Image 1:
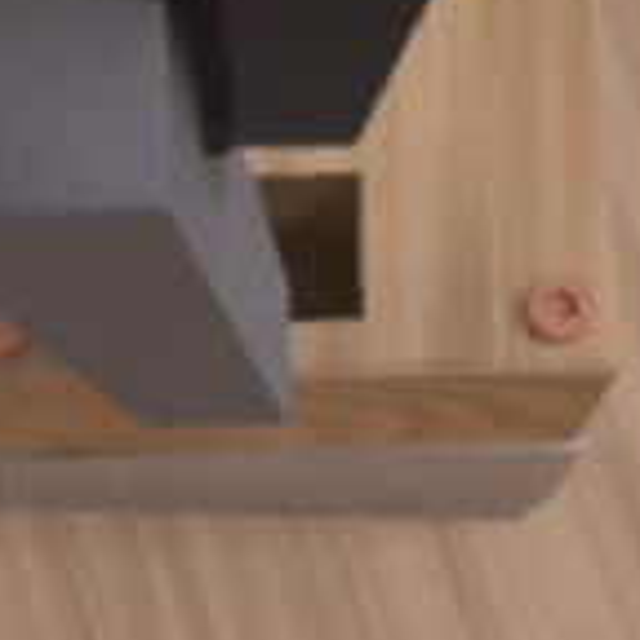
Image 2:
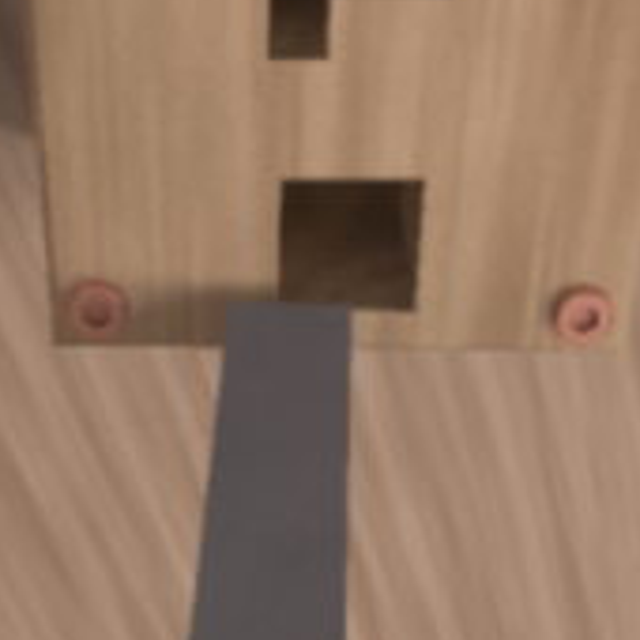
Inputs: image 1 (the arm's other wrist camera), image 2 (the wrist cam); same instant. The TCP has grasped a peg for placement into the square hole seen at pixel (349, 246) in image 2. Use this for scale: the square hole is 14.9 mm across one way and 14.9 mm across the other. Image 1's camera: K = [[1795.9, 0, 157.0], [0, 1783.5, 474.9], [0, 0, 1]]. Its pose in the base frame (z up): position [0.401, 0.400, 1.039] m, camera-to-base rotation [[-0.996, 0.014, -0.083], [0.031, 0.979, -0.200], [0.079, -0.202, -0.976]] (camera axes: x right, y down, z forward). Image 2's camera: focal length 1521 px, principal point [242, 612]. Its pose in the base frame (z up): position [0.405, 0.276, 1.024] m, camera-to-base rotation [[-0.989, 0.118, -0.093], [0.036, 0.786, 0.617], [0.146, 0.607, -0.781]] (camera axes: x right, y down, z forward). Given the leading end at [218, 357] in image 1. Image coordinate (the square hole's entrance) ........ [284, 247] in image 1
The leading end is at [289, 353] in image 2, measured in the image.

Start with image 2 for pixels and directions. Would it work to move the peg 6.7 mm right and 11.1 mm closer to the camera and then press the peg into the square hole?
Not yet. Tilt the peg's rear end 2° right and 7° closer to the camera, pivoting on its leading end. Then make that move, and guide it straight in.
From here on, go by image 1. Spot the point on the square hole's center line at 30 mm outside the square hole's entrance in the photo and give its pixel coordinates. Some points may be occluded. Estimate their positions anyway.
[274, 124]
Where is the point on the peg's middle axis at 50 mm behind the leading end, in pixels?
[146, 254]
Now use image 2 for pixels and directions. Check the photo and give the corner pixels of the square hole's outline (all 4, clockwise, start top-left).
[279, 177], [425, 179], [415, 311], [277, 310]
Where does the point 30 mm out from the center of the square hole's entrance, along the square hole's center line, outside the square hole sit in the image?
[359, 387]
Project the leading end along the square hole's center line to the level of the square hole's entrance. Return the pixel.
[289, 343]
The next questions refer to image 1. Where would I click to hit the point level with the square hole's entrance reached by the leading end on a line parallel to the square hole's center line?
[220, 363]
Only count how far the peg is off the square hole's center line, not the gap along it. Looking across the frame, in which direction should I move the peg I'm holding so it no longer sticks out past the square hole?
To the right.
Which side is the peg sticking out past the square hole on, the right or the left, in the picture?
left
